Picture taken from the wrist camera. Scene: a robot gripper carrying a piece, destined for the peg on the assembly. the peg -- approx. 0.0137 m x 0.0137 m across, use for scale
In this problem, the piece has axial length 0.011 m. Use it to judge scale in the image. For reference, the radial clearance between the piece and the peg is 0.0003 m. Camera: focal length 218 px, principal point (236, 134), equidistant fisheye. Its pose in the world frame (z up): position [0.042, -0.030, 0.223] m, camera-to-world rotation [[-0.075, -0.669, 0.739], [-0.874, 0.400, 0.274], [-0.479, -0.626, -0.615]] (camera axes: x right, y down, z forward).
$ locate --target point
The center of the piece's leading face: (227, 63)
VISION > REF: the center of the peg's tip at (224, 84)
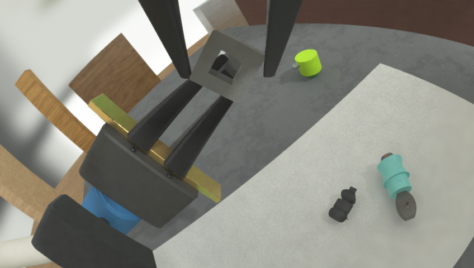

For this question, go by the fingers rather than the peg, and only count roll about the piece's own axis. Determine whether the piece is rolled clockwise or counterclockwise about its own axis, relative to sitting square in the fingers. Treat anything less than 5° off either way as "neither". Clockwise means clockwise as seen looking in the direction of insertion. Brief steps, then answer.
Across its leading end, its midline runs from (203, 51) to (251, 75)
Square in the fingers, that would run from (201, 63) to (254, 62)
So it's rolled about 30° clockwise
Final answer: Clockwise
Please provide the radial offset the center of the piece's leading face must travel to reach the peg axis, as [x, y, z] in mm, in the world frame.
[-2.3, 8.3, -10.6]
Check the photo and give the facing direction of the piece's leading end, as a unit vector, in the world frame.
[0.98, 0.00, -0.21]
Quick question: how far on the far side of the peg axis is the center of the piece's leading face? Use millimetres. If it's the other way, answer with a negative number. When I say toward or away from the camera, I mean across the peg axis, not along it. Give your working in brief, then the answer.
Leading end at (227, 63), peg at (224, 84)
Gap along the axis ≈ 0.9 mm
Pushed straight on, it lands at (227, 62)
Its miss has a component of 22.0 px toward the camera
Scale that way ≈ 1.62 px/mm
Offset = 22.0 / 1.62 = 13.6 mm
Final answer: -13.6
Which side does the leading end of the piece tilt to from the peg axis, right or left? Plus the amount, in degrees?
0°
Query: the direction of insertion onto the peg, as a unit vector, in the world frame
[0.98, 0.00, -0.21]
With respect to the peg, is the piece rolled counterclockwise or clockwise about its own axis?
Counterclockwise
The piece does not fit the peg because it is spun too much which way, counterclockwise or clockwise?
counterclockwise
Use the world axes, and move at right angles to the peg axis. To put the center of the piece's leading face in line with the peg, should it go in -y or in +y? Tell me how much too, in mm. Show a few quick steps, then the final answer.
Move right ≈ 1.6 mm, along [-0.15, -0.71, -0.68]
Move away from the camera ≈ 13.6 mm, along [-0.15, 0.70, -0.70]
y: 1.6 × -0.71 + 13.6 × 0.7 = 8.4 mm
Final answer: +y, 8.4 mm
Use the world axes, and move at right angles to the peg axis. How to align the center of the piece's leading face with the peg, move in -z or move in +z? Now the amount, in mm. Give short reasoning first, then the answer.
Move right ≈ 1.6 mm, along [-0.15, -0.71, -0.68]
Move away from the camera ≈ 13.6 mm, along [-0.15, 0.70, -0.70]
z: 1.6 × -0.68 + 13.6 × -0.7 = -10.6 mm
Final answer: -z, 10.6 mm
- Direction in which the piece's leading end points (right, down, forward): [0.03, -0.52, 0.85]
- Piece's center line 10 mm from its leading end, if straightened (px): (226, 67)
